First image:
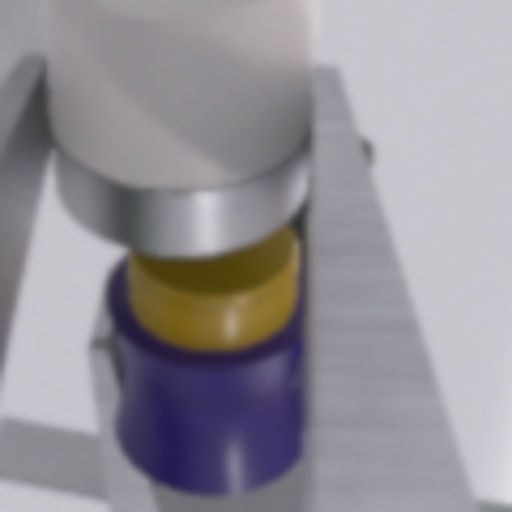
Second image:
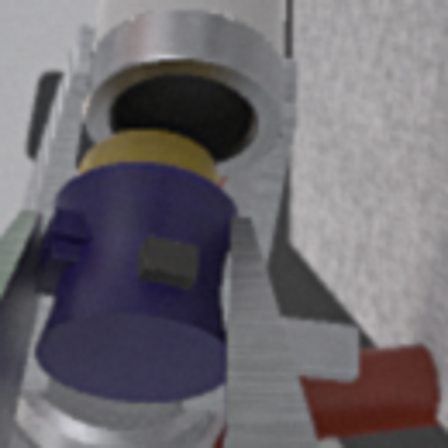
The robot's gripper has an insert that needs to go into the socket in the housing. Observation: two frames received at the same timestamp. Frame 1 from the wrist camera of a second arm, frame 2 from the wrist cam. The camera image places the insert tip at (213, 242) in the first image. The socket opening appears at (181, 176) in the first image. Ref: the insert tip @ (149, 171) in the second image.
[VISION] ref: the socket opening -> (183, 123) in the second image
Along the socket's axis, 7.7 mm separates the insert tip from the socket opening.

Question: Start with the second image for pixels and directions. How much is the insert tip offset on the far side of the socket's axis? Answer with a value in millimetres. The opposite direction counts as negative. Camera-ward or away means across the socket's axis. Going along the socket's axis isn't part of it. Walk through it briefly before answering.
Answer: Leading end at (149, 171), socket at (183, 123)
Gap along the axis ≈ 7.7 mm
Pushed straight in, it lands at (153, 132)
Its miss has a component of 11.3 px away from the camera
Scale that way ≈ 3.82 px/mm
Offset = 11.3 / 3.82 = 3.0 mm
=> +3.0
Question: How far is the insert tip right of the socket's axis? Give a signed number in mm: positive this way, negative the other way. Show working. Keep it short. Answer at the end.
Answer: Leading end at (149, 171), socket at (183, 123)
Gap along the axis ≈ 7.7 mm
Pushed straight in, it lands at (153, 132)
Its miss has a component of 28.9 px left
Scale that way ≈ 6.22 px/mm
Offset = 28.9 / 6.22 = 4.6 mm
=> -4.6
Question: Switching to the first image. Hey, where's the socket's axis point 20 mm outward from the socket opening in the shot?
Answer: (182, 294)
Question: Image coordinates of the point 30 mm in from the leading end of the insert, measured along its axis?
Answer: (213, 404)
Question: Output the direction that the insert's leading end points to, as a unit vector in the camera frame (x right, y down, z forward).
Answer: [0.08, -0.82, -0.57]
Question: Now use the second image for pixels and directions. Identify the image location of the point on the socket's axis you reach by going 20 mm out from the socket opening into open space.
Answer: (175, 228)
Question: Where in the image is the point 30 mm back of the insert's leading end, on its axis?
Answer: (135, 341)
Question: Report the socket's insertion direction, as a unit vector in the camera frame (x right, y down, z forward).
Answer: [-0.01, -0.86, 0.51]
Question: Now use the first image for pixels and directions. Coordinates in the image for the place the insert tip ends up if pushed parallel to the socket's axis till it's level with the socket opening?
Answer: (213, 194)
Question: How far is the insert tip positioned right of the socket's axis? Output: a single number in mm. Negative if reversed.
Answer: +4.1
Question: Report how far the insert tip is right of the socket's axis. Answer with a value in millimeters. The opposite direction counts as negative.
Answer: +4.1
